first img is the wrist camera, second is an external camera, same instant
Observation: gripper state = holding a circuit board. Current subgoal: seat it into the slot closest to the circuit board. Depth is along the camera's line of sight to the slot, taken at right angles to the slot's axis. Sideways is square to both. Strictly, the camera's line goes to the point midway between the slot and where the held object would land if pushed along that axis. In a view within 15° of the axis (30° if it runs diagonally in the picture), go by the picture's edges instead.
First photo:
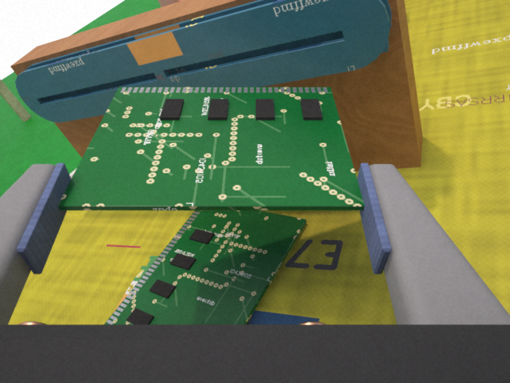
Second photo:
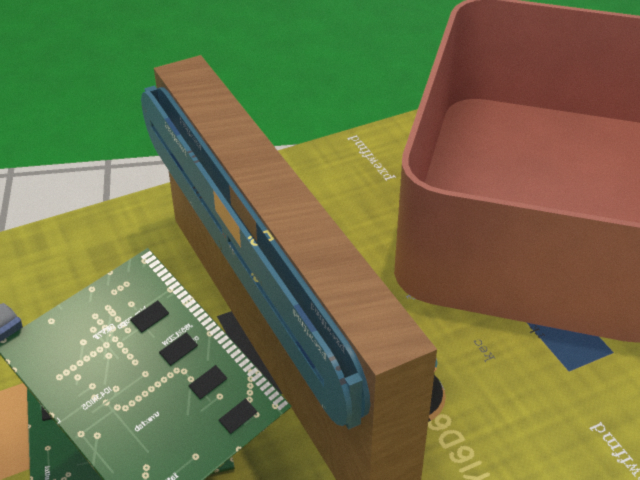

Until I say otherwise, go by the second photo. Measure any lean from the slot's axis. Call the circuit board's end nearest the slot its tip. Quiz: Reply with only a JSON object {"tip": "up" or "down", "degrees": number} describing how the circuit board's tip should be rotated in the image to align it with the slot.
{"tip": "down", "degrees": 14}

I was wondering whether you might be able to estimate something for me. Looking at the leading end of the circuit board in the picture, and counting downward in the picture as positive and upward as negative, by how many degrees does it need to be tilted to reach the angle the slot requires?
+14°

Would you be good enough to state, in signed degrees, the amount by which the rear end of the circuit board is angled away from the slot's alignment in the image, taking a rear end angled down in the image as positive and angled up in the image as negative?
+14°

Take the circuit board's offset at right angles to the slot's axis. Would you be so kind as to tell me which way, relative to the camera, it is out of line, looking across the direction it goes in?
Away from the camera

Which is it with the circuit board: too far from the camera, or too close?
Too far from the camera, 1.8 mm.

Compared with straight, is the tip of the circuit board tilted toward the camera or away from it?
The tip is tilted 12° away from the camera.

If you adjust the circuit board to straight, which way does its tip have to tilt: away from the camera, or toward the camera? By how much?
Toward the camera, 12 degrees

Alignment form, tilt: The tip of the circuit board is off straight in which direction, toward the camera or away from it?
The tip is off straight by 12° away from the camera.

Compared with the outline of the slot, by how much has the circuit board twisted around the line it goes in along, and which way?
Clockwise, 21°.

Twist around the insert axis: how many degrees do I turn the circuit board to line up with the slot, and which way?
21°, counterclockwise

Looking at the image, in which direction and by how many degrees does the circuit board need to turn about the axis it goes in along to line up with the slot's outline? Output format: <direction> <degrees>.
counterclockwise 21
